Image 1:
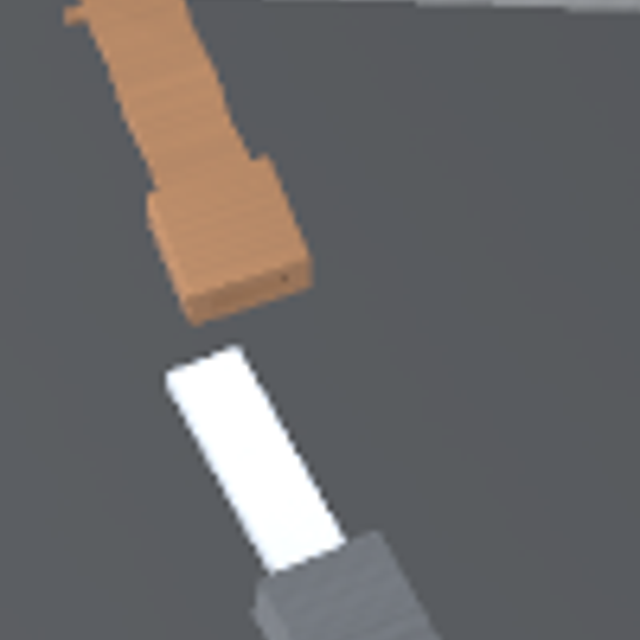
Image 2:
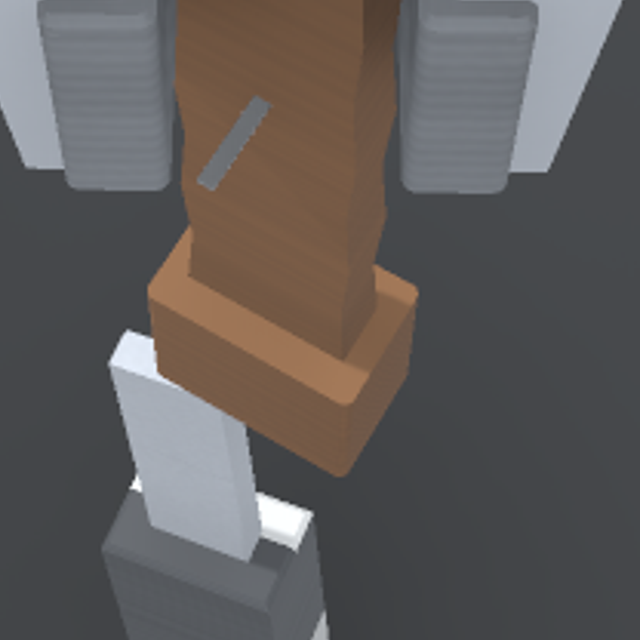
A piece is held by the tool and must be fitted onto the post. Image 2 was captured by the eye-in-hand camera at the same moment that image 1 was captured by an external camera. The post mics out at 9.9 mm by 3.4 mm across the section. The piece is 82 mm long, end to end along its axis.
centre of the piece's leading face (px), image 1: x=250, y=292
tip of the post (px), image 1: x=201, y=365
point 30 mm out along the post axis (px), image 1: x=99, y=179
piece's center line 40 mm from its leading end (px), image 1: x=143, y=30
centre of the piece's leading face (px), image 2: x=282, y=371
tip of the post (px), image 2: x=172, y=365
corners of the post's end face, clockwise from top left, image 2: x=126, y=329, x=235, y=368, x=218, y=402, x=109, y=363
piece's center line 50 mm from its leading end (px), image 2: x=283, y=51
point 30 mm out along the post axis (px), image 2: x=129, y=166
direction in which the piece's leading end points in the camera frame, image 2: [0.01, 0.51, 0.86]
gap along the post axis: 7.1 mm
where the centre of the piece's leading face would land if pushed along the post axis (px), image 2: x=287, y=413
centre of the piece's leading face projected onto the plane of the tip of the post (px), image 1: x=274, y=336
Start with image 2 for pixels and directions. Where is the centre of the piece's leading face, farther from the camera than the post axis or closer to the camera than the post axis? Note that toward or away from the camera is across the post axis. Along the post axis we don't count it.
closer
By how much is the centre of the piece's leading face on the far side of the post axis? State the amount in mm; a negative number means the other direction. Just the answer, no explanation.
-6.0
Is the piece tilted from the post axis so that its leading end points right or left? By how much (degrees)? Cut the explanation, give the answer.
left, 3 deg
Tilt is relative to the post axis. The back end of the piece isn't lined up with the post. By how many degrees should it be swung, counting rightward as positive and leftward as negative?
-3°
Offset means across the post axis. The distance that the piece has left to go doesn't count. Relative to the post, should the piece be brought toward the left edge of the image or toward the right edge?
It should be brought toward the left edge.
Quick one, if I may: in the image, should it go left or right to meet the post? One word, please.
left
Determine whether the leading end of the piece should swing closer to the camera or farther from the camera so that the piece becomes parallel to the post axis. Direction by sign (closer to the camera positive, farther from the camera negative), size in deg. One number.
6
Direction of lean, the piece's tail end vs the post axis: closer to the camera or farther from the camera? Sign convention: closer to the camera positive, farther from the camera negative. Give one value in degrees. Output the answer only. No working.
6
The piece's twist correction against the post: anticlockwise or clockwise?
The twist correction is anticlockwise.
